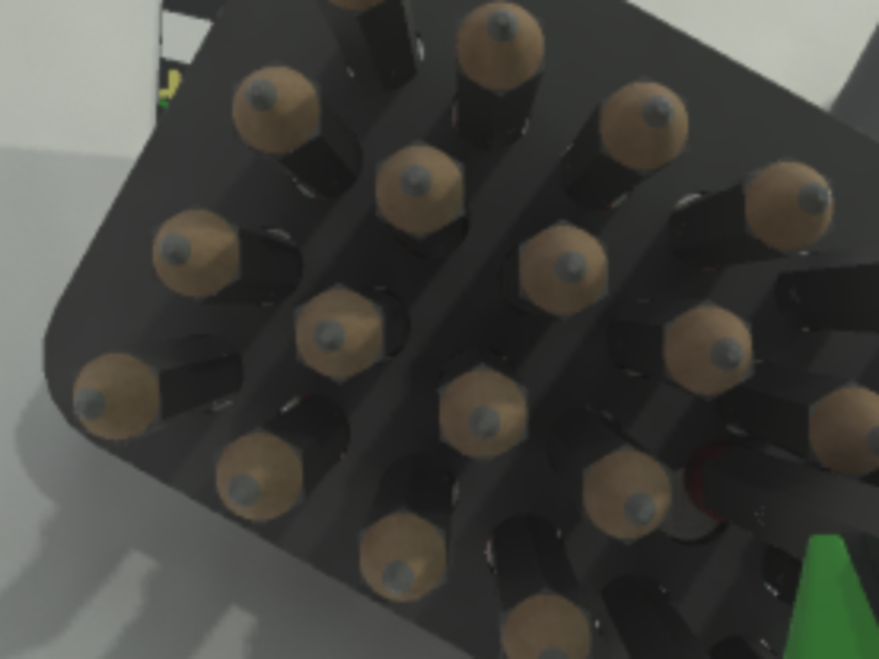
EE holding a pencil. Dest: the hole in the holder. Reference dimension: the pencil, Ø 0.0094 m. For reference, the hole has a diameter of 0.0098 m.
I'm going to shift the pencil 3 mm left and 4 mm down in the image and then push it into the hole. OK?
Yes. It's already straight, so go ahead.
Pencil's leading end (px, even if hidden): [720, 478]
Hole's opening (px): [693, 506]
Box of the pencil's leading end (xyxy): [690, 448, 750, 508]
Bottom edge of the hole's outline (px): [693, 545]
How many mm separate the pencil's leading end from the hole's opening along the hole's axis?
Hard to tell from nearly end-on: about 0 to 17 mm. A look from the side would help.
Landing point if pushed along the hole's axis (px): [717, 475]
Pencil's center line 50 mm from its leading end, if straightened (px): [795, 529]
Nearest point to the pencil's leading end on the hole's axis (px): [696, 508]
